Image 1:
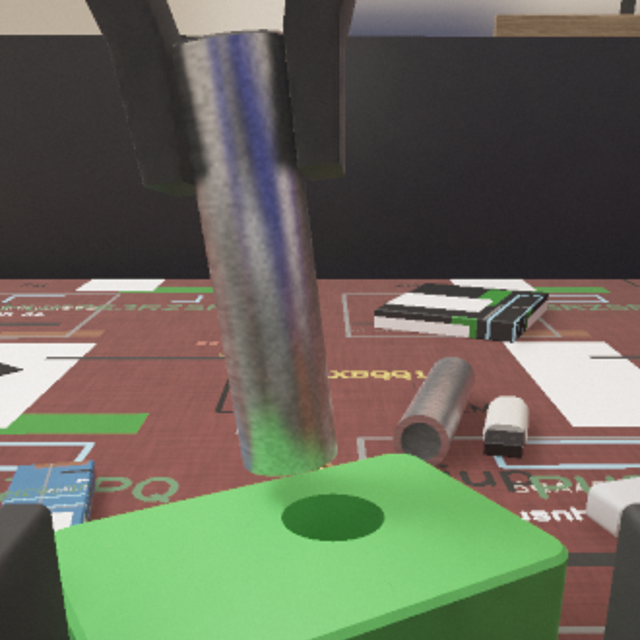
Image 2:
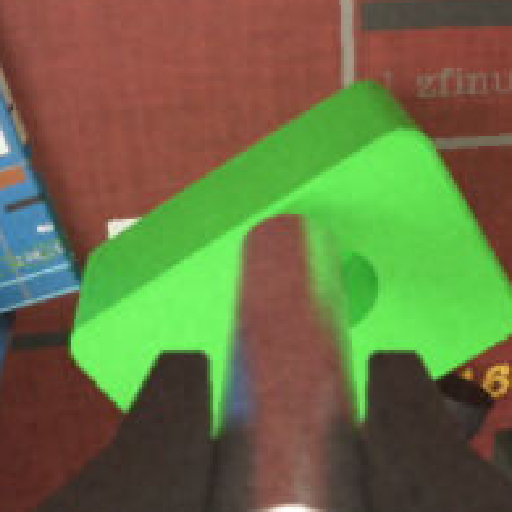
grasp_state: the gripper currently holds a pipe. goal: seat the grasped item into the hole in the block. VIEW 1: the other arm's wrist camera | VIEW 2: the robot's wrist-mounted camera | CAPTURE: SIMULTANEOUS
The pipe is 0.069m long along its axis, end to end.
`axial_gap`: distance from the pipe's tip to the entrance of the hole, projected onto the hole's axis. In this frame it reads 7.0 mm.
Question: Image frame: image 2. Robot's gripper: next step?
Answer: Tilt the pipe's back end 6.4° right, pivoting on its tip. Shift the pipe 5.4 mm right and 12.2 mm farther from the camera. Then slide it straight in.
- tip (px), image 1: [290, 456]
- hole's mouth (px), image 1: [333, 516]
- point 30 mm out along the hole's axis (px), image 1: [333, 350]
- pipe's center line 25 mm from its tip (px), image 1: [270, 324]
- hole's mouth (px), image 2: [329, 292]
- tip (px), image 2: [288, 261]
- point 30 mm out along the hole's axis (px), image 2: [360, 386]
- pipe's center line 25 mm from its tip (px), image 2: [288, 340]
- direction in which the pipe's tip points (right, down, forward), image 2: [0.00, -0.49, 0.87]
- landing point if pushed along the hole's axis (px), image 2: [284, 243]
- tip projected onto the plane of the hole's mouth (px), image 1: [291, 490]
